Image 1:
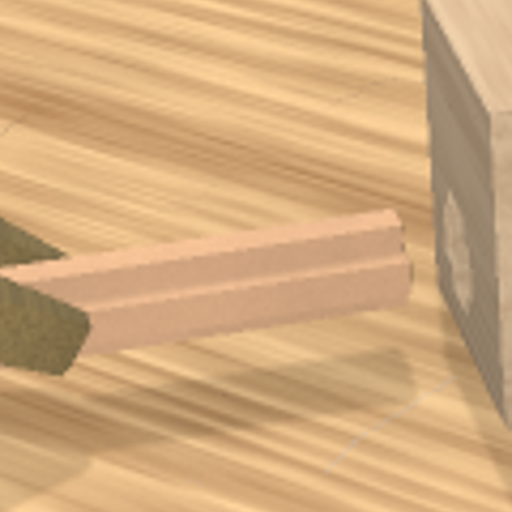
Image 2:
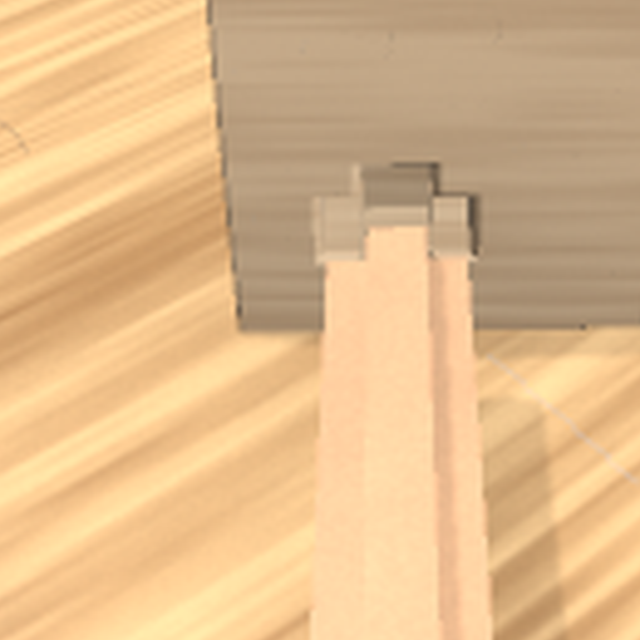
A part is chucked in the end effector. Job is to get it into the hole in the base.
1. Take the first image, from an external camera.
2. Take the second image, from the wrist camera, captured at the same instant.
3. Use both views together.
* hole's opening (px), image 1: (457, 252)
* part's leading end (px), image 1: (401, 257)
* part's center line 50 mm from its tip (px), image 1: (99, 303)
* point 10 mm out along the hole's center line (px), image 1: (398, 261)
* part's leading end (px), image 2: (397, 279)
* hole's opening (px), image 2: (396, 229)
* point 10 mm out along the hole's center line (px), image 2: (396, 288)
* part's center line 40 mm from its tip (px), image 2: (400, 579)
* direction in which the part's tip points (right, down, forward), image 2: [-0.01, -0.56, 0.83]
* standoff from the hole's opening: 9.4 mm
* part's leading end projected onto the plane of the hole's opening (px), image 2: (397, 224)
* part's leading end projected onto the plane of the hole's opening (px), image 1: (457, 248)

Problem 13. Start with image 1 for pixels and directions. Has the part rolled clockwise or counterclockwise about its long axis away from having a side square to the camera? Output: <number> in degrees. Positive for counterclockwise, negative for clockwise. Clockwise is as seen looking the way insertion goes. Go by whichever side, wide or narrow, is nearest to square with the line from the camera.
-29

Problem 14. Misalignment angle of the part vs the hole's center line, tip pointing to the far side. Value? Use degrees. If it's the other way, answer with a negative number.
0
